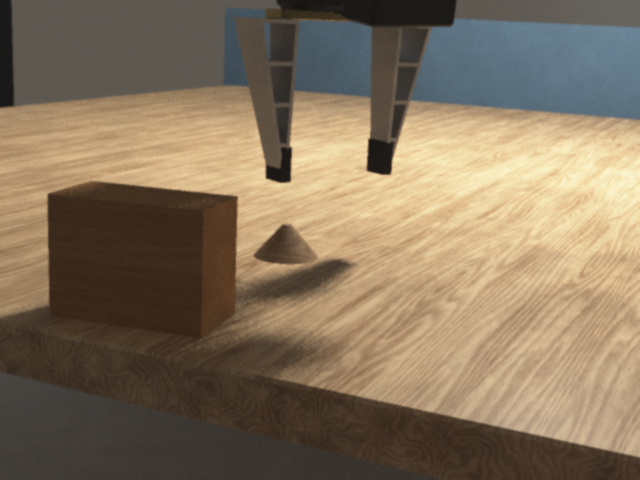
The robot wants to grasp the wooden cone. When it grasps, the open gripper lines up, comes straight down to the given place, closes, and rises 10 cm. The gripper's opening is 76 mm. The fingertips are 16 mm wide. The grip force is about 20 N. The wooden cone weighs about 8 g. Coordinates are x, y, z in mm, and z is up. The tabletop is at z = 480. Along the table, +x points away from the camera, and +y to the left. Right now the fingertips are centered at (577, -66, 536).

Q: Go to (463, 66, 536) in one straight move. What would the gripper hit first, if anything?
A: The block
